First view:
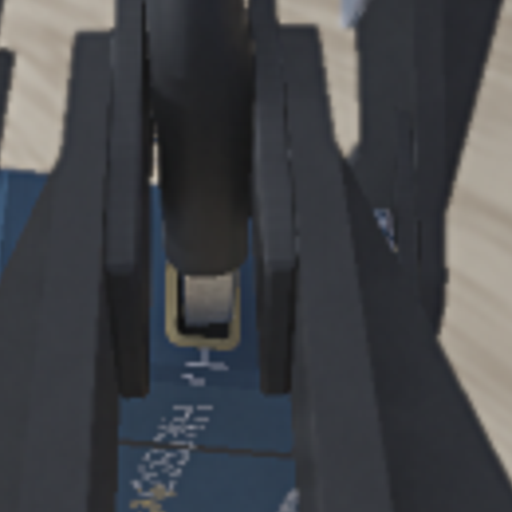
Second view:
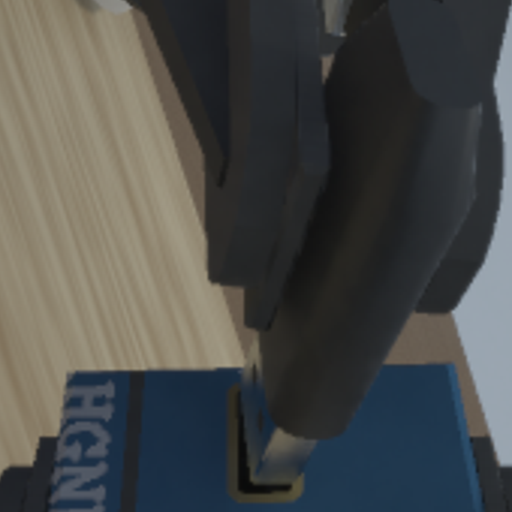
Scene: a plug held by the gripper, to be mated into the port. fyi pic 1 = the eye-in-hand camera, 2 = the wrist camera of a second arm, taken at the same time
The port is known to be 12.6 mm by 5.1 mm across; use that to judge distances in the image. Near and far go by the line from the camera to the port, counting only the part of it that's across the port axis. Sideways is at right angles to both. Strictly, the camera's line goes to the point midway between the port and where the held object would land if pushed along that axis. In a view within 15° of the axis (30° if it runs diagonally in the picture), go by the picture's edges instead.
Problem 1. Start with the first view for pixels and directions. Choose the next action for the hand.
Tilt the plug's tail end 14° right, pivoting on its tip. Twist it 5° clockwise, as seen from its tail end. Then push it straight in.
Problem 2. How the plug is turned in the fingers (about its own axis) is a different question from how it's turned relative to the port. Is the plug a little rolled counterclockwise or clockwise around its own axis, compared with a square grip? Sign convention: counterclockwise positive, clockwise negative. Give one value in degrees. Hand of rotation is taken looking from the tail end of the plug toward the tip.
+5
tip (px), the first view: (202, 268)
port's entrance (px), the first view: (202, 275)
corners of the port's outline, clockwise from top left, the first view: (177, 214), (227, 219), (230, 340), (175, 335)
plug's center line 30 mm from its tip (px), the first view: (196, 60)
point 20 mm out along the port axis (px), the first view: (253, 163)
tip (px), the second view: (266, 430)
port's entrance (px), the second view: (263, 439)
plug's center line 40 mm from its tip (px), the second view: (410, 101)
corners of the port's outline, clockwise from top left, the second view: (236, 390), (286, 389), (292, 492), (238, 494)
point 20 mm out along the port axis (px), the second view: (263, 296)
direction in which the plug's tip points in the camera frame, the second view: [-0.24, 0.56, 0.79]
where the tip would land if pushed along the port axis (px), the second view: (266, 439)
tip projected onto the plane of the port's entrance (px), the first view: (199, 275)
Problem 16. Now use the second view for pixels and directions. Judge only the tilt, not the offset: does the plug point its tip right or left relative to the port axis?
left
